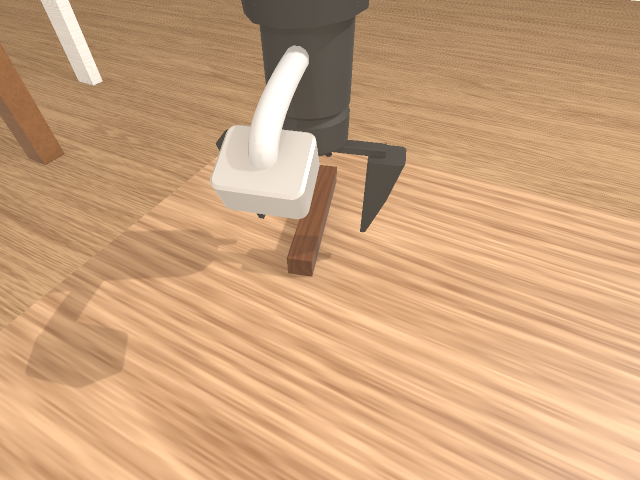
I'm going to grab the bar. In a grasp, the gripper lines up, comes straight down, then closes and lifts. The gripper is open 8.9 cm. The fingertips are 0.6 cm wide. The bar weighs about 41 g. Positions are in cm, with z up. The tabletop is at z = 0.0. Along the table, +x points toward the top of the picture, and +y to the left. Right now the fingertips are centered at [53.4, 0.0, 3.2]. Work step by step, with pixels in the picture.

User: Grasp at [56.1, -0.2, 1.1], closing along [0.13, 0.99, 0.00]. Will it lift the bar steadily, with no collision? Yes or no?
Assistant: Open fingertips: [270, 216] and [358, 224]
Their height above the table: 1.1 cm
Way in: clear.
The fingers overlap it by 1.0 cm from their tips.
Width at the pads: 2.2 cm
Once gripped, the pads press on it head-on.
Weight: about 41 g
Center of mass: [315, 214], 1.0 cm horizontally from the middle of where it's gripped
The pads can hold that.
Answer: Yes
